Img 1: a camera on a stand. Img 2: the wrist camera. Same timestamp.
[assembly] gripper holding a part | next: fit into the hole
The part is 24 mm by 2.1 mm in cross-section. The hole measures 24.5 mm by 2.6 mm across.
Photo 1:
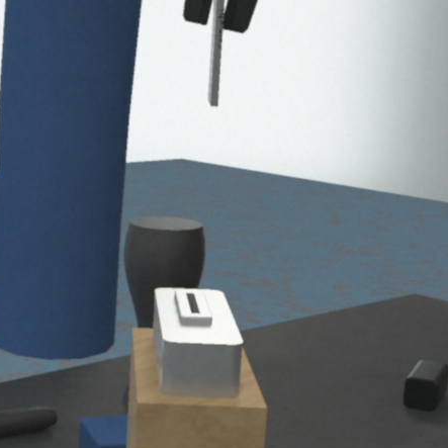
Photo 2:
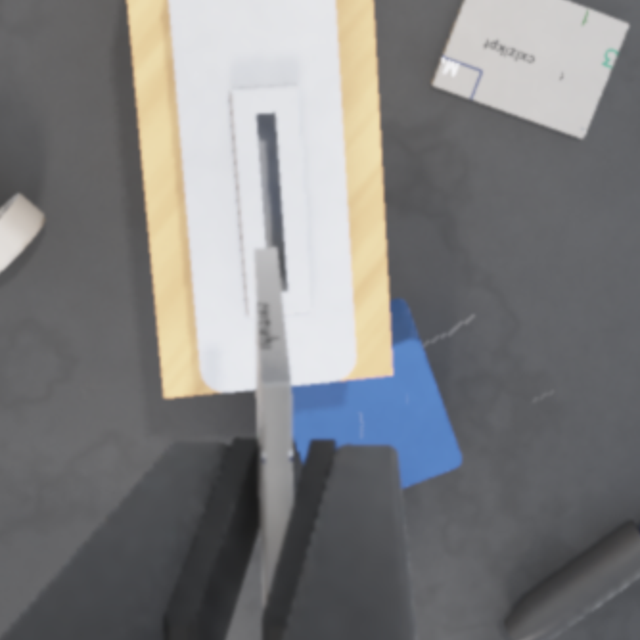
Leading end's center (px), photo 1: [212, 103]
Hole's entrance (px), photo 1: [192, 302]
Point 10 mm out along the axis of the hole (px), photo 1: [194, 269]
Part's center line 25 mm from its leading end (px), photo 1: [218, 10]
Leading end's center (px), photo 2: [267, 370]
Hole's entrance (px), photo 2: [272, 204]
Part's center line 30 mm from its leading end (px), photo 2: [277, 526]
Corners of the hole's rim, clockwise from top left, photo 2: [255, 113], [276, 112], [288, 291], [268, 293]
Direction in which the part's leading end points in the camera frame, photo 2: [-0.18, -0.22, 0.96]
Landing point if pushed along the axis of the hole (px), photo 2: [255, 205]
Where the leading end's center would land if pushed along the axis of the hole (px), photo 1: [200, 303]

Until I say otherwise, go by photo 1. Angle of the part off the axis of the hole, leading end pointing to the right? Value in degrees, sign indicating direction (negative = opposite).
0

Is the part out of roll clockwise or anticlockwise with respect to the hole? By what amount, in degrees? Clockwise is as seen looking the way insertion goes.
Clockwise, 3 degrees

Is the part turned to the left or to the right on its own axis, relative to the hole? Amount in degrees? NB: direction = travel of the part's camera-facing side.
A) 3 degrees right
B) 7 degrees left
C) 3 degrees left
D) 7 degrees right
C

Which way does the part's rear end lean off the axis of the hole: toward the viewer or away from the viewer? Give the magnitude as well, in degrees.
0 degrees
